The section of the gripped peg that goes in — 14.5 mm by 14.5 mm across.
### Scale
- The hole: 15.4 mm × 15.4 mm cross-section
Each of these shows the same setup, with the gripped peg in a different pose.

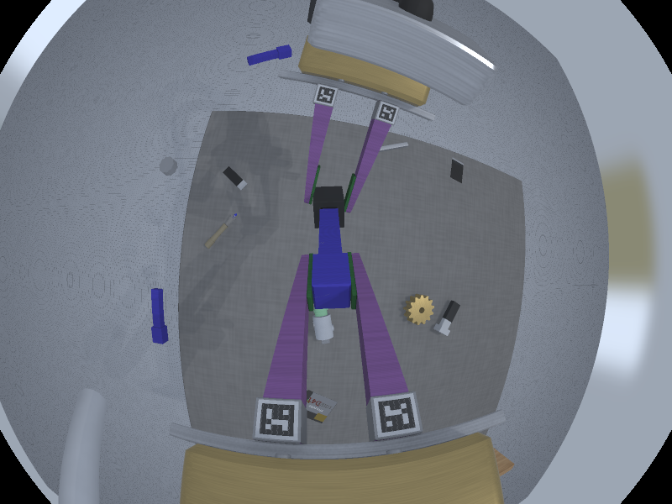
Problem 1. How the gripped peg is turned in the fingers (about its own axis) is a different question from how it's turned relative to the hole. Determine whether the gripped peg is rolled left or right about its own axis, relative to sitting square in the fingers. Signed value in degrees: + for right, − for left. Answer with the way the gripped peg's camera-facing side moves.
0
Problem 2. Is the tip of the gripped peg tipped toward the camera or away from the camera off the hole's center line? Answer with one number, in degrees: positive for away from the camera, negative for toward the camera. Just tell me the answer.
0
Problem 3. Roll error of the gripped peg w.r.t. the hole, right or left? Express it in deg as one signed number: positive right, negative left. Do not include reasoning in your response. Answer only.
0
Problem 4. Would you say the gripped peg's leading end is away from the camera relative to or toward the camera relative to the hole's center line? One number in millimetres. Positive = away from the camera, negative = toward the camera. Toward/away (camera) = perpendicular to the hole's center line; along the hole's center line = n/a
0.0

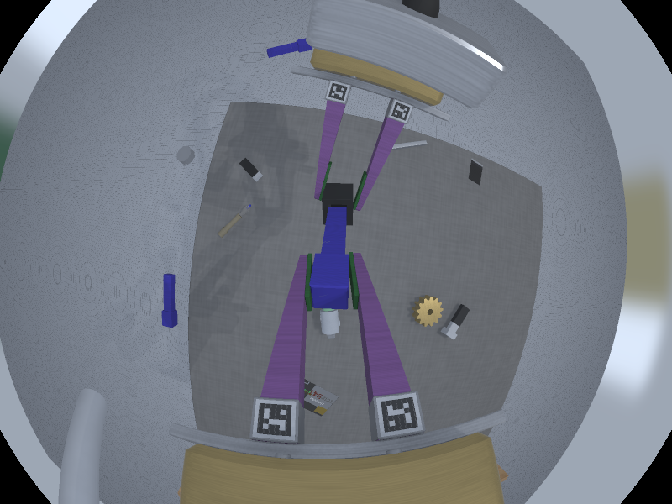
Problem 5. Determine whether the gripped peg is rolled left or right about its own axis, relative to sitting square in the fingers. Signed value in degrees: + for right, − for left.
0
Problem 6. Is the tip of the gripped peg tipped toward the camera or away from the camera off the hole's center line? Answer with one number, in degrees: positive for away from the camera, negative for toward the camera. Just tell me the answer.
0
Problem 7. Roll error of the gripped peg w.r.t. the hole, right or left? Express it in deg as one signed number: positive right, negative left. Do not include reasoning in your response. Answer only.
0
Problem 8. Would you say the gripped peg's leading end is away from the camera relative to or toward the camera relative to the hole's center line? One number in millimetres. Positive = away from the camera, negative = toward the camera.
0.1

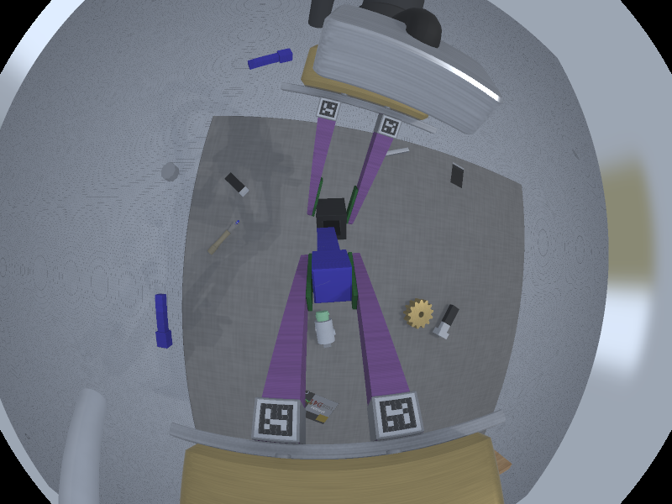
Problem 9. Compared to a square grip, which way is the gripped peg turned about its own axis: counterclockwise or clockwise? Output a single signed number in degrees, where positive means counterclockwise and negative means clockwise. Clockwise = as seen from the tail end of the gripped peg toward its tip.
0
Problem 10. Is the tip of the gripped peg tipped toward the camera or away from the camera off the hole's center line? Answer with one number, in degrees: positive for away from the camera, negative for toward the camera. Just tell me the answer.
18
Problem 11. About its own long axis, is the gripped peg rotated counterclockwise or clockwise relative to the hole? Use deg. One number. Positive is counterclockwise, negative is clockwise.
0
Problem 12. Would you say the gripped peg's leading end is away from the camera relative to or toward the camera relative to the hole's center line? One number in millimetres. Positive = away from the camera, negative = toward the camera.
5.6

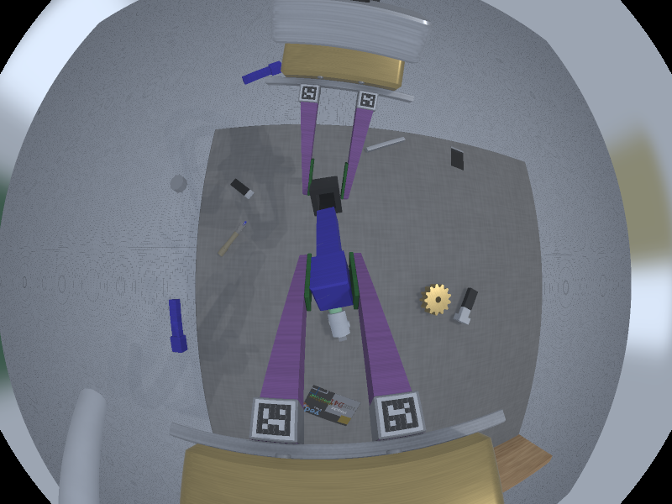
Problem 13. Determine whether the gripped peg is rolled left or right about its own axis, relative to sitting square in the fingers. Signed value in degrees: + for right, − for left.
-12
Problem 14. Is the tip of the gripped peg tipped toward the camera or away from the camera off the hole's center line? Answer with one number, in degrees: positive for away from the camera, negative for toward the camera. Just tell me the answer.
-4
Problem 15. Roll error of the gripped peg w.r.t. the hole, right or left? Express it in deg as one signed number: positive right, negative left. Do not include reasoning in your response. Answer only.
-5
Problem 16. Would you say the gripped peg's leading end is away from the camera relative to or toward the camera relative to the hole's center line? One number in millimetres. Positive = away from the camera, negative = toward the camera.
5.8
